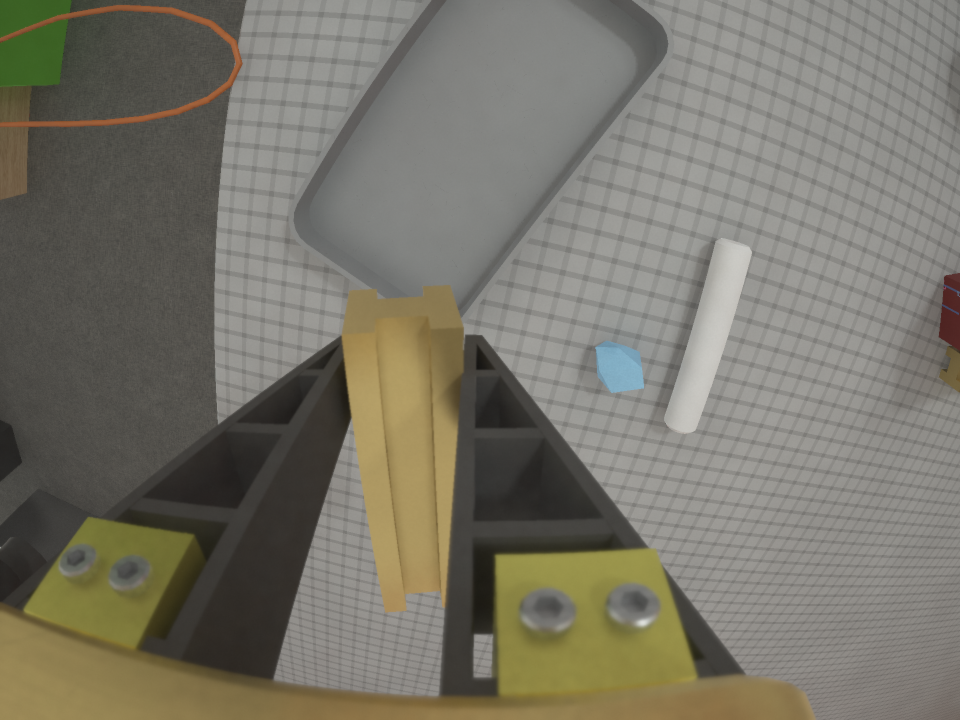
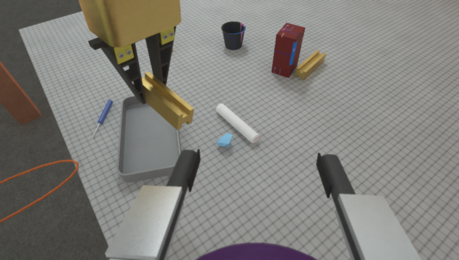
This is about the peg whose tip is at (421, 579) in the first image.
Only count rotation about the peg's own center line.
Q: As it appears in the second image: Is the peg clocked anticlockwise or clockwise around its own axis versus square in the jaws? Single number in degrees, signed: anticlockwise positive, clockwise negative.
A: -9

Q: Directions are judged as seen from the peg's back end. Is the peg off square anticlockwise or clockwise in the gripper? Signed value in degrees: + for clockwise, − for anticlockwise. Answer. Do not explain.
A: -9

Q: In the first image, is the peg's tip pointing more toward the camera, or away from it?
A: away
